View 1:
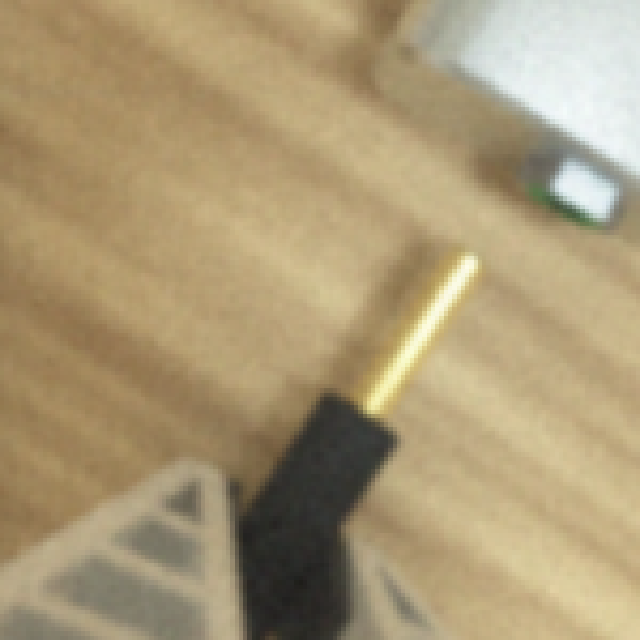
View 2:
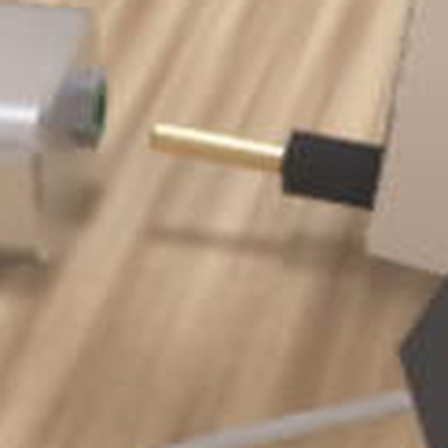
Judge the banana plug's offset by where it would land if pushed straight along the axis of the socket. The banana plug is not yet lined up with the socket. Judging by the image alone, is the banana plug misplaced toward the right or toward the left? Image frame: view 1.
Toward the left
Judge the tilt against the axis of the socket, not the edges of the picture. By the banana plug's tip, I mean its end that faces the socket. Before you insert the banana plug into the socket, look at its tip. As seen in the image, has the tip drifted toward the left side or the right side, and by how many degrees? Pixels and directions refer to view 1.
The right side, 5 degrees
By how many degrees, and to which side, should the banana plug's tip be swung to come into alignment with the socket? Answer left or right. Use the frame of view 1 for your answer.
5 degrees, left
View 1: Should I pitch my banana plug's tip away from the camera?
Yes.
